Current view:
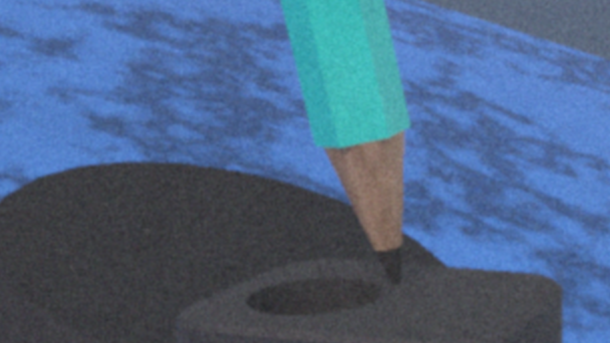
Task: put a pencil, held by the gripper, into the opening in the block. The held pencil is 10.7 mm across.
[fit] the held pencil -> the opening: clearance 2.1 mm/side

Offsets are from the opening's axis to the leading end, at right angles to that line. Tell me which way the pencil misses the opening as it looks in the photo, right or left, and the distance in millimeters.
Right, 9 millimeters
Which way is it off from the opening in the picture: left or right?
Right
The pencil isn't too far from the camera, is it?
Yes, it is.
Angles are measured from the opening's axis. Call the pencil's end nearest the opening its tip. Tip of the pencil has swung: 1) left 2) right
2
